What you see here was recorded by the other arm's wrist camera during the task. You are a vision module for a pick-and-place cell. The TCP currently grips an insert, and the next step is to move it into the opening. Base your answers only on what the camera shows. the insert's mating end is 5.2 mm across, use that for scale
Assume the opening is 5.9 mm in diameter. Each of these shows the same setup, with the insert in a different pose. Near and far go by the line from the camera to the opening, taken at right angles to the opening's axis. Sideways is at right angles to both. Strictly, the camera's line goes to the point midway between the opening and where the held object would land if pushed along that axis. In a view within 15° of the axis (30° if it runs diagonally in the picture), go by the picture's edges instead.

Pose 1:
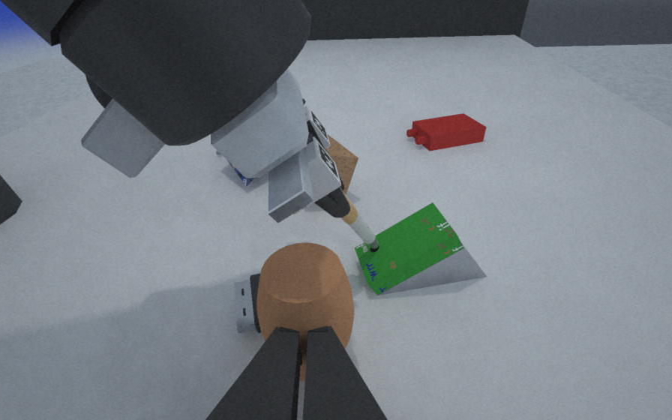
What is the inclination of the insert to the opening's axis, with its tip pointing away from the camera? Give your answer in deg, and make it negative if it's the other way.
+5
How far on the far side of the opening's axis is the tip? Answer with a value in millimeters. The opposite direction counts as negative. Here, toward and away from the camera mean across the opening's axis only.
+0.6
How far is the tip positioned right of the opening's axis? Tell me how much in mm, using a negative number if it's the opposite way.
+1.3
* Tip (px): [375, 245]
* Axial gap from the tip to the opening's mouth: 0.3 mm

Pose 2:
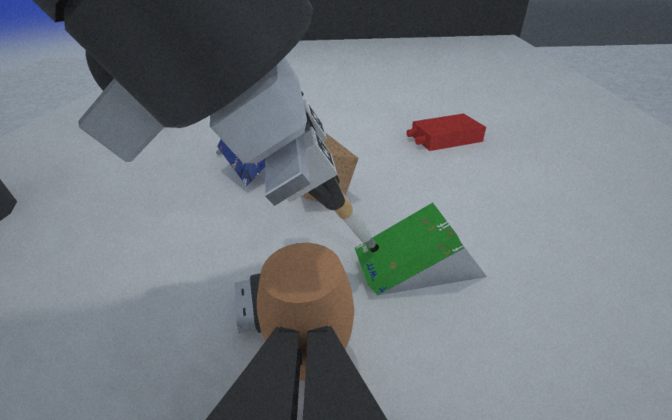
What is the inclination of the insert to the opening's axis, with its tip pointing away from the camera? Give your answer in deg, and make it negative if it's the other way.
0
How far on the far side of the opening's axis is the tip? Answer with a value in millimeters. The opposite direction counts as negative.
0.0
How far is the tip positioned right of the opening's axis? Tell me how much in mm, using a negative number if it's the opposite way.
0.0
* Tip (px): [372, 245]
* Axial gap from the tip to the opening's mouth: 2.8 mm

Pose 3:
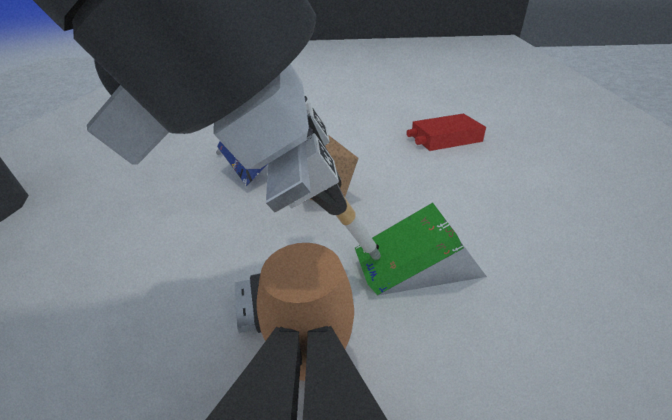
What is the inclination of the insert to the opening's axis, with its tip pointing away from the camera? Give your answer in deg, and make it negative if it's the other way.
-8
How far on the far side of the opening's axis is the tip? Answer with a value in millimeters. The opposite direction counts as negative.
-7.7
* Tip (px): [377, 257]
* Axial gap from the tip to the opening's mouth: 0.4 mm

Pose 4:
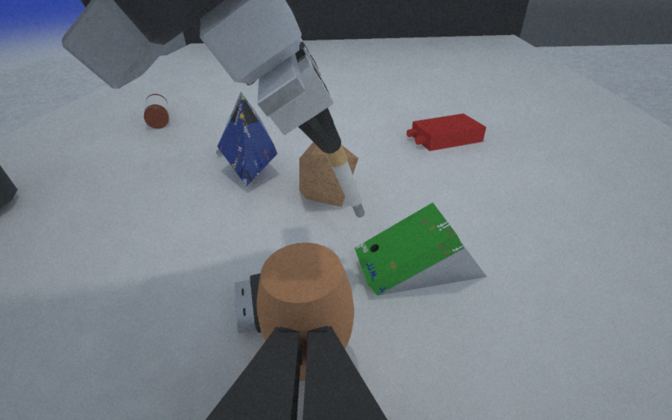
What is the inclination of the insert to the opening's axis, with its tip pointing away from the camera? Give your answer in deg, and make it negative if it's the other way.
-12
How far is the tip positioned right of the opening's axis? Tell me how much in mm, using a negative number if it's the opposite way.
+5.1
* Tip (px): [361, 215]
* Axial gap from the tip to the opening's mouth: 26.9 mm

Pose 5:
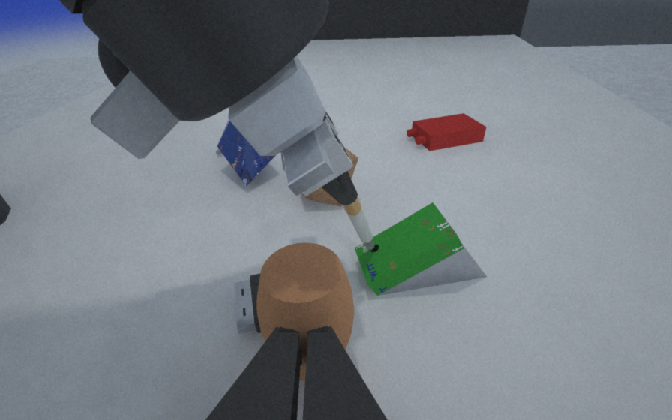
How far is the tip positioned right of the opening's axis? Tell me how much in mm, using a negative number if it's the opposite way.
-1.3
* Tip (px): [370, 247]
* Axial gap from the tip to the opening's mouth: 2.2 mm

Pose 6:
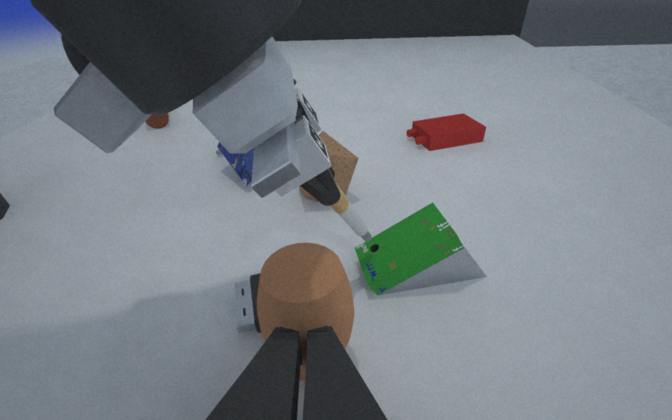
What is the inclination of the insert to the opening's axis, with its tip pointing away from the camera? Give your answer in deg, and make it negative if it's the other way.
+3
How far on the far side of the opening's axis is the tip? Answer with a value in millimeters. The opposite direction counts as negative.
-2.1
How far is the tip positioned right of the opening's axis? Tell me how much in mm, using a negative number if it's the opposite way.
+0.5
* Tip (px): [368, 238]
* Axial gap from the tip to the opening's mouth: 10.8 mm

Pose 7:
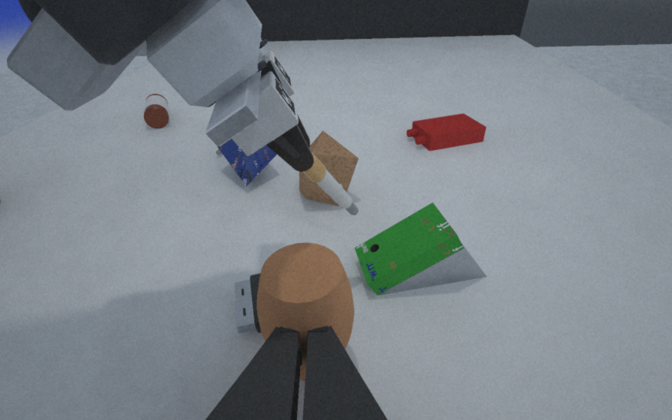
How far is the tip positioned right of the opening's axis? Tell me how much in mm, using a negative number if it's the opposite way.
+3.7
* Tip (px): [355, 212]
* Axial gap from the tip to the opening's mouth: 29.8 mm
